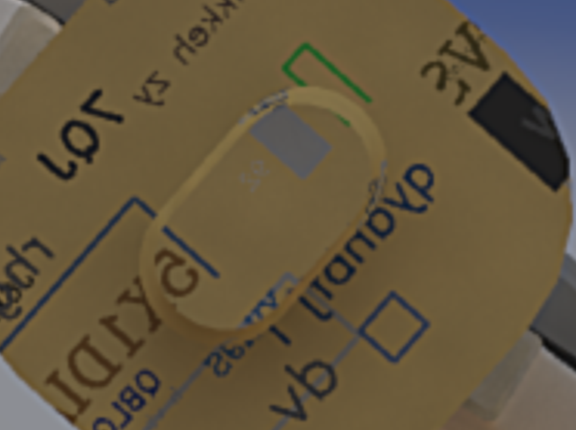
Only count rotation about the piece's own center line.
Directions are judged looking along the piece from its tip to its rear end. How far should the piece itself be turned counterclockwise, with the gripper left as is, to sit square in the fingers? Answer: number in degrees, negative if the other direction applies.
8
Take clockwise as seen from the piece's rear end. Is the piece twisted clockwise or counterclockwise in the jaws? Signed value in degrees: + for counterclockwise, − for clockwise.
8
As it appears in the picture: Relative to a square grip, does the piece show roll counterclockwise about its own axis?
no
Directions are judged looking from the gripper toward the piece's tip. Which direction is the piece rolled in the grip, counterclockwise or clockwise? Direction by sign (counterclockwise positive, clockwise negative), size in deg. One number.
8
